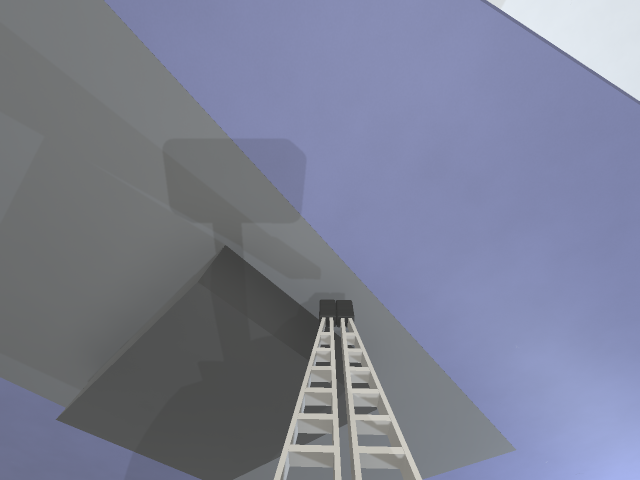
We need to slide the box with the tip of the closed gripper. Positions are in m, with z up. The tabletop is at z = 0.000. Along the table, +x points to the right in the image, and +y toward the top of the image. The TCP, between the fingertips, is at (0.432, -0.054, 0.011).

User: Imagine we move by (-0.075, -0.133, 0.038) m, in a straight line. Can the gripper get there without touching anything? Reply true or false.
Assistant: false

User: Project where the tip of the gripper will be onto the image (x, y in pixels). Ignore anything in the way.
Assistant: (231, 478)

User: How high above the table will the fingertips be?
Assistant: 0.049 m
